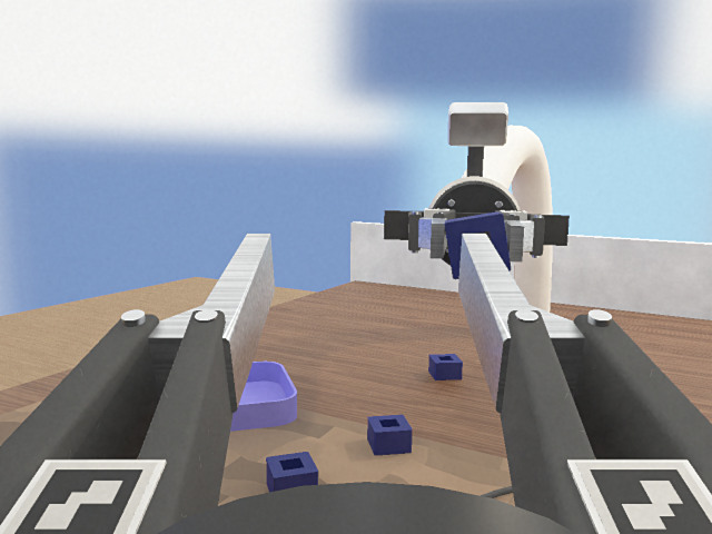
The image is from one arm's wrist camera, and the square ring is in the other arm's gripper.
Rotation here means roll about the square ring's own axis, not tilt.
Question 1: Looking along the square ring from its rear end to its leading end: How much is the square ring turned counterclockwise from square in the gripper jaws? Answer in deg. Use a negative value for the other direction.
-11

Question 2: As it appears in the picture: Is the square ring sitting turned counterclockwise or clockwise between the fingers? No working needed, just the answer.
Counterclockwise

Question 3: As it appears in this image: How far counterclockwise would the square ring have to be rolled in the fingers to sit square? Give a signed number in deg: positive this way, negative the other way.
-11

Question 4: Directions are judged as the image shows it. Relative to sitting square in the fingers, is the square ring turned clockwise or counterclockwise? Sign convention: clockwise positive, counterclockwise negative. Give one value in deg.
-11
